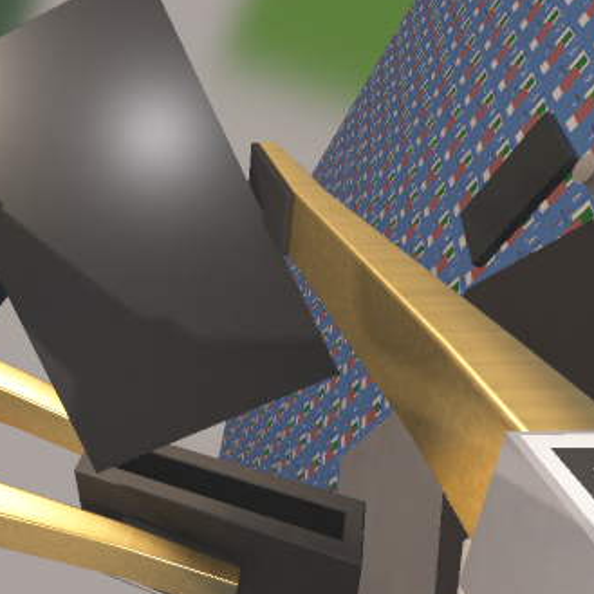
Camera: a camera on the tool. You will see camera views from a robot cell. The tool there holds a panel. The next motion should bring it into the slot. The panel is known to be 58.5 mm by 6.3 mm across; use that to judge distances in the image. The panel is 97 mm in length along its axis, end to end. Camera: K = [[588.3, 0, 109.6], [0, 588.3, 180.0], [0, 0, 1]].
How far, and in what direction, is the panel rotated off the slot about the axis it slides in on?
24 degrees counterclockwise
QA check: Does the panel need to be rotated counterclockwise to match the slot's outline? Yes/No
No
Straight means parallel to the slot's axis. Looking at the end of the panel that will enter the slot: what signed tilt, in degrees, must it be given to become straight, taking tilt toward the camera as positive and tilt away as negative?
-20°
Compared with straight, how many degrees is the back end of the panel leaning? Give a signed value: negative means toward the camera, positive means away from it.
+20°
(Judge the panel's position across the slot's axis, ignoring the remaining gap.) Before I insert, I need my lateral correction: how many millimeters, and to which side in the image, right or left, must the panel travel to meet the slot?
1 mm, left
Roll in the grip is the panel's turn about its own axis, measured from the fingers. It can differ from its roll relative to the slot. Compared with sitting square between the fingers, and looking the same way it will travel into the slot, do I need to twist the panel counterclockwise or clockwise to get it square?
counterclockwise
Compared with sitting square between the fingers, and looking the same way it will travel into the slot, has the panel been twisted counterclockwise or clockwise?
clockwise
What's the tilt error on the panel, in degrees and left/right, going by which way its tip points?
24° right
